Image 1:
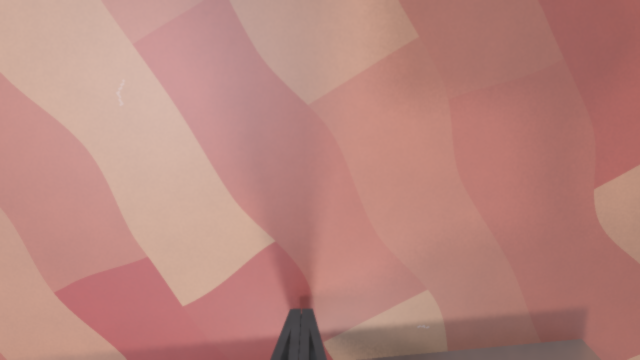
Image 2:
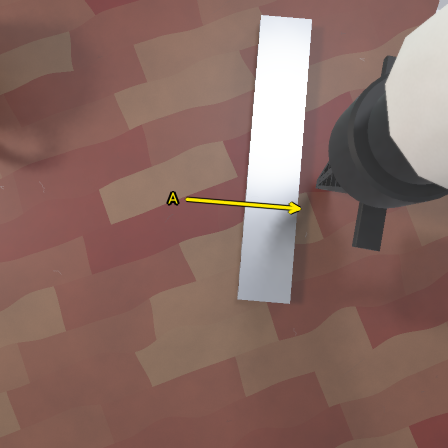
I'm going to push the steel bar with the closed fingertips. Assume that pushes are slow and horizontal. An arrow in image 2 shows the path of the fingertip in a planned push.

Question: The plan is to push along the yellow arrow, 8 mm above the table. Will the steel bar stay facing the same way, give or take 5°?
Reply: No.
